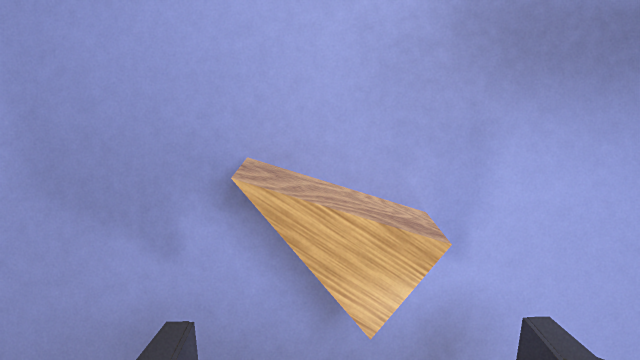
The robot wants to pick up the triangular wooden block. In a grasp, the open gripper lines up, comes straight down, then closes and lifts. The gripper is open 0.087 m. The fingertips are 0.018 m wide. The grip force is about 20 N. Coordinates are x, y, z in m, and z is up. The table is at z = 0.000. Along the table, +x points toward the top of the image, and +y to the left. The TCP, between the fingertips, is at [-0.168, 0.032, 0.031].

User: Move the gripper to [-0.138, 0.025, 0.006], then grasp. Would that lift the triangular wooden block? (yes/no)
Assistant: yes

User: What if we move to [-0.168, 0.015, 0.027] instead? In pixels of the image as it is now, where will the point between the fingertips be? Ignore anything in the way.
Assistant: [416, 336]
